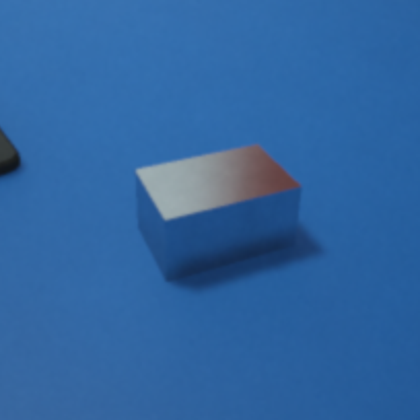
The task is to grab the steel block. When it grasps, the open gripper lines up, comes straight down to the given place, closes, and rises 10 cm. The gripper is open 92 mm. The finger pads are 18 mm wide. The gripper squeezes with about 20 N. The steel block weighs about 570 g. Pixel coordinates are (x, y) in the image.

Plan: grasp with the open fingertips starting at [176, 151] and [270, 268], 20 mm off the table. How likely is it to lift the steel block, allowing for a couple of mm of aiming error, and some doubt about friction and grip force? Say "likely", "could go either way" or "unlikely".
likely
